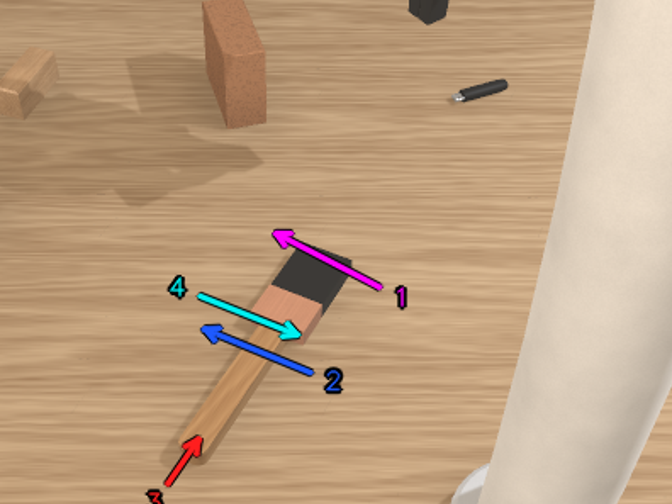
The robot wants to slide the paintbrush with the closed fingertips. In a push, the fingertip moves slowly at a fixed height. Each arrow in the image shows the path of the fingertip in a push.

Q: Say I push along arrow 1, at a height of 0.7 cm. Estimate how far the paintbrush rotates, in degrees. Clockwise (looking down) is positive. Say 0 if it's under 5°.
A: -32
